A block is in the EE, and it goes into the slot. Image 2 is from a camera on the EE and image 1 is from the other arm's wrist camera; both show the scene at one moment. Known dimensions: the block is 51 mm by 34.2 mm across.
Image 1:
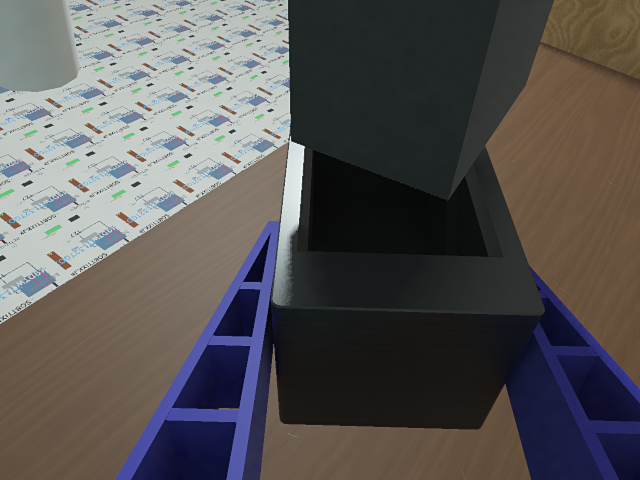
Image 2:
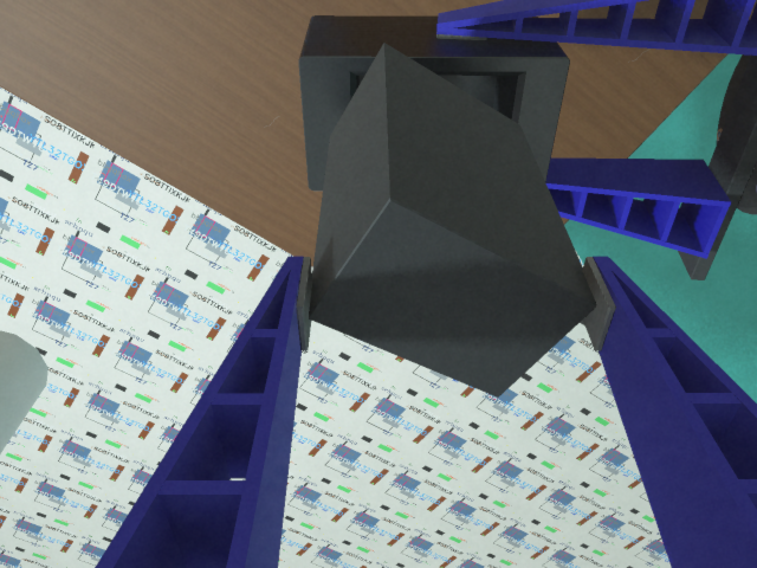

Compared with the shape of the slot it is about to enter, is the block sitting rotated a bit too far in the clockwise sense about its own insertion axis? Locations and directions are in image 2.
Yes

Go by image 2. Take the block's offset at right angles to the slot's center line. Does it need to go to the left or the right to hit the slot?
right

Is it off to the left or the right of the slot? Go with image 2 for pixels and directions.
left

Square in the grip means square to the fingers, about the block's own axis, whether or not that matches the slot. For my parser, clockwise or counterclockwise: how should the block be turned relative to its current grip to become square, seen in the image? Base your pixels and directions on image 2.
counterclockwise

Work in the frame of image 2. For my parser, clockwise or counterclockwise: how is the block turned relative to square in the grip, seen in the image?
clockwise

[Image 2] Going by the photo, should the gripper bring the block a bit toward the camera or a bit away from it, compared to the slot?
A bit away from the camera, 6 mm.
